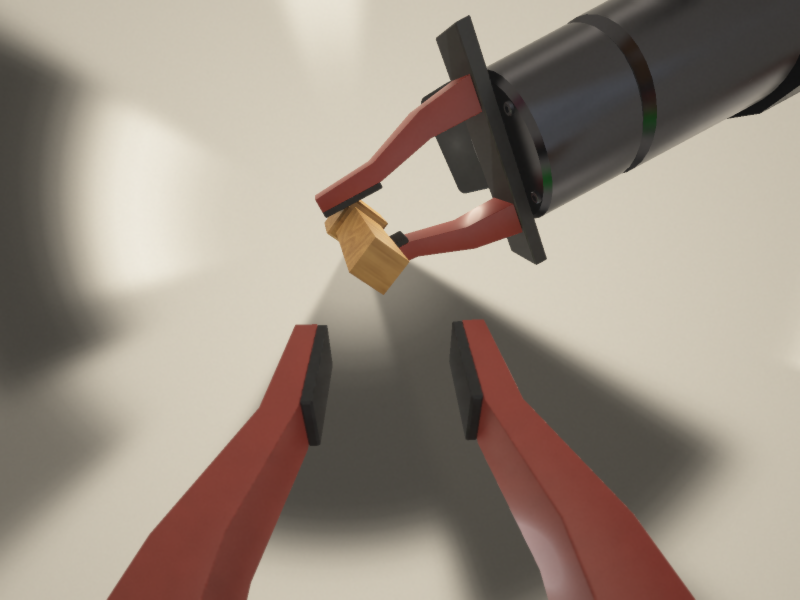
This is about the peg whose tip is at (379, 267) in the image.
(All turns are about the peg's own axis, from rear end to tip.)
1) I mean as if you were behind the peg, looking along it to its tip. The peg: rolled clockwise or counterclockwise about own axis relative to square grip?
clockwise

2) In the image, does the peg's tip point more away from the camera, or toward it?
toward
